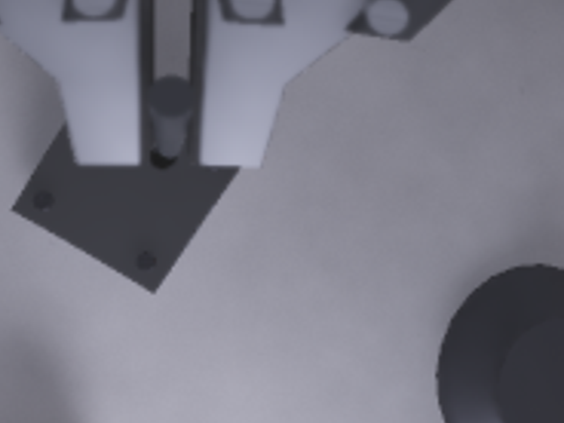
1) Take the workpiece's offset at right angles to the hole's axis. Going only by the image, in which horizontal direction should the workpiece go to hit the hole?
Leftward

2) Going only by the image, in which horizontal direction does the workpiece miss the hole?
Rightward

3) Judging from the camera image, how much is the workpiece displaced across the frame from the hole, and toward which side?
1.5 mm toward the right

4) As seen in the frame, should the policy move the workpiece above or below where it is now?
Below

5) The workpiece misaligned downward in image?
No

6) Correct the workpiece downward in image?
Yes
